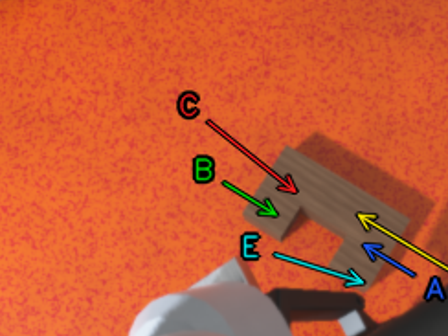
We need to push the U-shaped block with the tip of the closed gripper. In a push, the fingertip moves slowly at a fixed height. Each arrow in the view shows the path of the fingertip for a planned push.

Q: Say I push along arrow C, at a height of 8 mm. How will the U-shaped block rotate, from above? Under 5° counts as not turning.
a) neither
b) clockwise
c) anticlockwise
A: a

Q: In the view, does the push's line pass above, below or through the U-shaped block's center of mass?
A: Through it

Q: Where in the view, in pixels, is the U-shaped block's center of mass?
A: (327, 216)

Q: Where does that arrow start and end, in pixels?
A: From (208, 121) to (294, 191)
